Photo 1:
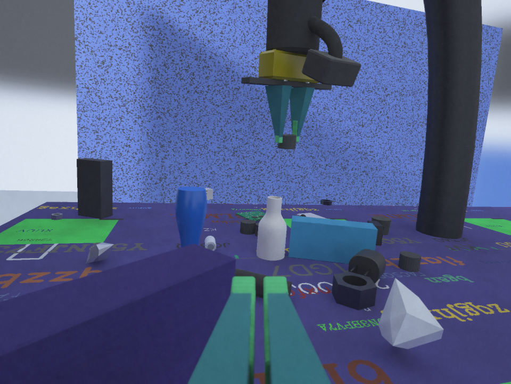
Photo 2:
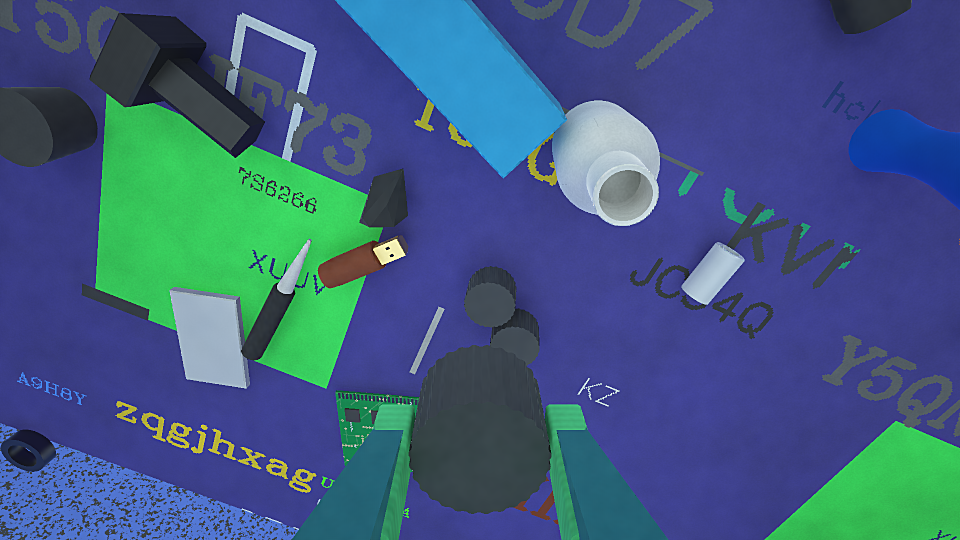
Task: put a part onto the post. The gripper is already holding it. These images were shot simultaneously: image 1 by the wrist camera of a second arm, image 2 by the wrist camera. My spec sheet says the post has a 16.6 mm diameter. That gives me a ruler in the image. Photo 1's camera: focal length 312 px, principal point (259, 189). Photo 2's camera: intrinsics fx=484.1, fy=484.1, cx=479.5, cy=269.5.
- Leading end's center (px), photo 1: (286, 148)
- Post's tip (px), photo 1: (274, 197)
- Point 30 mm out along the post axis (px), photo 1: (276, 170)
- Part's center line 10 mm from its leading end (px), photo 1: (287, 139)
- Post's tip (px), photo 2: (625, 196)
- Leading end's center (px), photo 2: (479, 396)
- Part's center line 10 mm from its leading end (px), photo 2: (479, 434)
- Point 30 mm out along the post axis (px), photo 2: (651, 239)
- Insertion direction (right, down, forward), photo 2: [0.09, -0.43, 0.90]
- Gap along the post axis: 54.6 mm
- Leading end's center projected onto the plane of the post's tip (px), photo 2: (498, 268)
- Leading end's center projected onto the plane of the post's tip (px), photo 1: (283, 192)
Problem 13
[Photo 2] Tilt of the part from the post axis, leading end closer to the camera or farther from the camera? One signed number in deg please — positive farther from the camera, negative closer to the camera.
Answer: 3
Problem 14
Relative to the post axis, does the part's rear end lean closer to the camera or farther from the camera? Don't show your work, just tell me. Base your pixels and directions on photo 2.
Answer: Closer
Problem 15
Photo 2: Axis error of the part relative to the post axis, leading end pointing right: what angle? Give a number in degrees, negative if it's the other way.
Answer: -6
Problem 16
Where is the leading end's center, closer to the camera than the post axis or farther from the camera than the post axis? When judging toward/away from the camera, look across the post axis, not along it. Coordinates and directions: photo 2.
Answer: Farther
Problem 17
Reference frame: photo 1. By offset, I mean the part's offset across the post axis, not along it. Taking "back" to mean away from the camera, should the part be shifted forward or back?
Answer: forward
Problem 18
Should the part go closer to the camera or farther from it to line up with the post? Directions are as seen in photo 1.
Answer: Closer
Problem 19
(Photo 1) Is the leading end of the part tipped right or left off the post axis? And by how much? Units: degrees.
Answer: 1 degree right
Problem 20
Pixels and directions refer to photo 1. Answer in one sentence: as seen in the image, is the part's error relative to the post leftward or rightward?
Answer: Its error is rightward.
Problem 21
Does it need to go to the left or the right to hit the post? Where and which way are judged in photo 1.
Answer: left
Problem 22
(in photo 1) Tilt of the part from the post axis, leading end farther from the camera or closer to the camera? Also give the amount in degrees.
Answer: 6 degrees farther
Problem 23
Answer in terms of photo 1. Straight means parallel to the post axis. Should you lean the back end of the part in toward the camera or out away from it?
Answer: away
